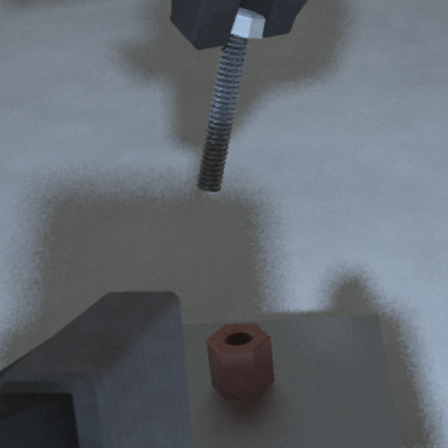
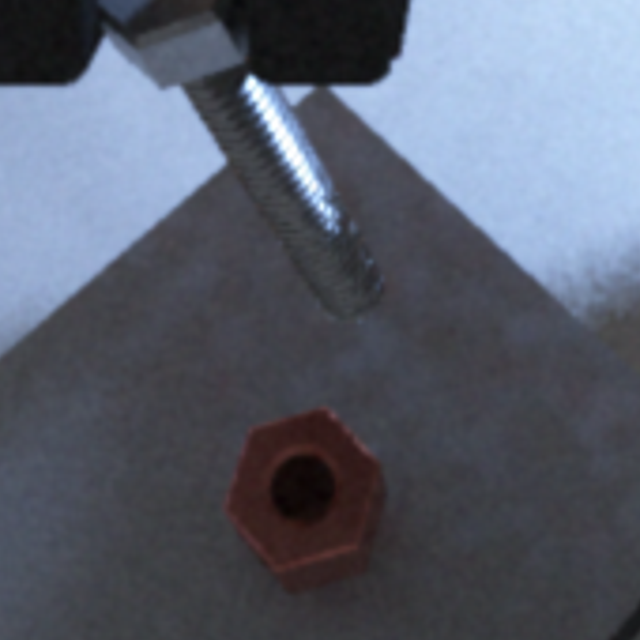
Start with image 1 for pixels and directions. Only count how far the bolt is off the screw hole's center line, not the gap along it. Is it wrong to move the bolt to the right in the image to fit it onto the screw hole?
No
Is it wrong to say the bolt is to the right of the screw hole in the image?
Yes
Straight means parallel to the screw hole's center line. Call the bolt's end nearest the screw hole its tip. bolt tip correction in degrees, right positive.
16
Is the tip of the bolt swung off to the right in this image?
No.
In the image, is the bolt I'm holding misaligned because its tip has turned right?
No
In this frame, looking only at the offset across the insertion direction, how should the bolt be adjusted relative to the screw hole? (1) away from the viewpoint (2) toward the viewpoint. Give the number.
1
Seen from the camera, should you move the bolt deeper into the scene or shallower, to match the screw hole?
Deeper
